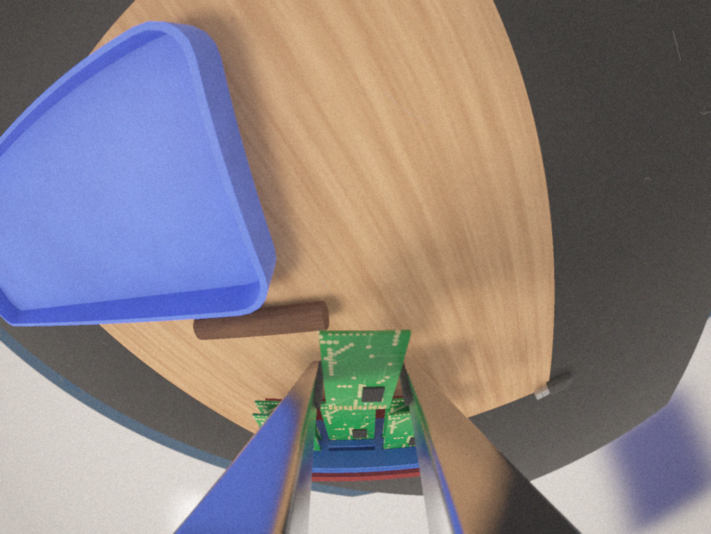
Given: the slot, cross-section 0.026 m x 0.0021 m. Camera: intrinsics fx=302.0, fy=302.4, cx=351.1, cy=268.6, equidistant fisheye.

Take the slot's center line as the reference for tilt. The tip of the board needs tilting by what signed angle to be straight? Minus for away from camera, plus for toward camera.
+3.0°
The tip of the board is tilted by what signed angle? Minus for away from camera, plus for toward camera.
-3.0°
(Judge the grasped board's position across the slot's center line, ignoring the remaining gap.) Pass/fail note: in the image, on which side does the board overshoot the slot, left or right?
Right
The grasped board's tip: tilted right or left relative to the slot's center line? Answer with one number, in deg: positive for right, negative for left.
-3.3
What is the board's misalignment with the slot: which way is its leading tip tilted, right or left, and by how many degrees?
Left, 3.3 degrees
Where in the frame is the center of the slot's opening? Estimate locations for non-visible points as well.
[351, 448]
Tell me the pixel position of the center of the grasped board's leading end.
[358, 408]
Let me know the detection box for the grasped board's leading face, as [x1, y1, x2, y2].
[327, 405, 388, 409]
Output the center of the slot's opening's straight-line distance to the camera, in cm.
18.0 cm
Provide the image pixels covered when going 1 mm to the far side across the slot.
1.6
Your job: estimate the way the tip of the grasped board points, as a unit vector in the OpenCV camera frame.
[-0.02, 0.76, 0.65]
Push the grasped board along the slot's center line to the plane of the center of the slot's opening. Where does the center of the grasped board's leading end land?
[360, 447]
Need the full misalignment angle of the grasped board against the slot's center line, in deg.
4.5
